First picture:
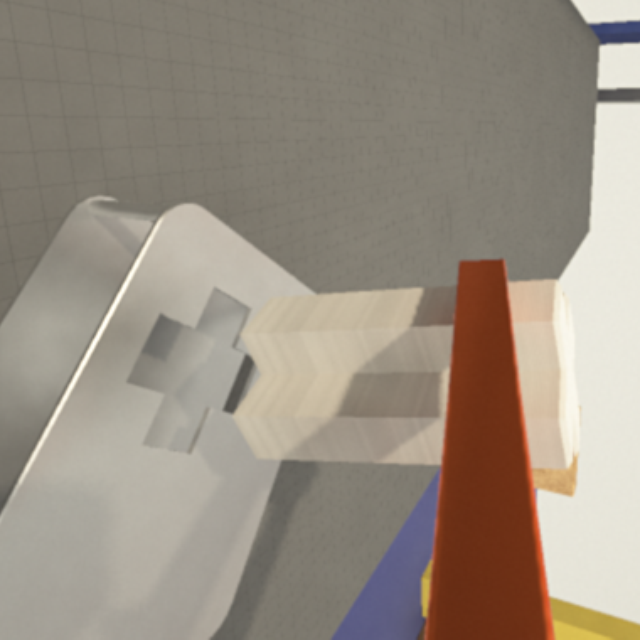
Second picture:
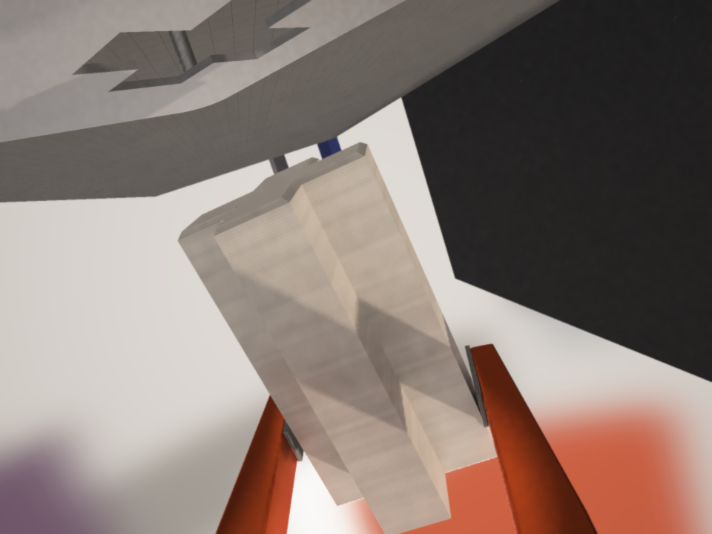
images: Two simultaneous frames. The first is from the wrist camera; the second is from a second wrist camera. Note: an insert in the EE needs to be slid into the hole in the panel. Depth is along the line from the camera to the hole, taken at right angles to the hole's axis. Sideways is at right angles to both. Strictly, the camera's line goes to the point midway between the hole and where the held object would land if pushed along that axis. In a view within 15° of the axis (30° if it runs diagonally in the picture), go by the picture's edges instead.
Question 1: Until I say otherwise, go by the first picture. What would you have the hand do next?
Tilt the insert's back end 10 degrees down in the image, pivoting on its tip. Turn it 31 degrees counterclockwise, as seen from its back end. Move the insert 2.7 mm down in the image and 2.6 mm away from the camera. Then slide it straight in.
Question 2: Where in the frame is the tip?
[282, 375]
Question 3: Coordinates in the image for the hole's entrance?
[202, 369]
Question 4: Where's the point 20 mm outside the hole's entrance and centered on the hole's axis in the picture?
[257, 380]
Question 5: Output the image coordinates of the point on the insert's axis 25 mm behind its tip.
[364, 373]
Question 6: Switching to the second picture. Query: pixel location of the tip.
[272, 186]
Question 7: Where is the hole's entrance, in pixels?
[203, 48]
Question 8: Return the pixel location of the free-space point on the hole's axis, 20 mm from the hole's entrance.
[239, 147]
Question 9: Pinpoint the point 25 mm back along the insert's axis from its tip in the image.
[324, 286]
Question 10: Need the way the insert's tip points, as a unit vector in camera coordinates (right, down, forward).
[-0.42, -0.85, -0.31]
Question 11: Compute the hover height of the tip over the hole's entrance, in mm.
29.5 mm
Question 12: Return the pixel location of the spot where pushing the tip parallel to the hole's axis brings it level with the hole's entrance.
[221, 42]
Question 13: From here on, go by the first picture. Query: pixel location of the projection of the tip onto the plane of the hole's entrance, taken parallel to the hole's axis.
[199, 358]
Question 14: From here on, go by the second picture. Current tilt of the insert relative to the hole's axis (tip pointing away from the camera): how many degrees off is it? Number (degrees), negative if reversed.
-6
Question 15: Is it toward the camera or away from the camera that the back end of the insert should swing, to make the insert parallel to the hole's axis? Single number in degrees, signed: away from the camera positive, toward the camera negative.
-6
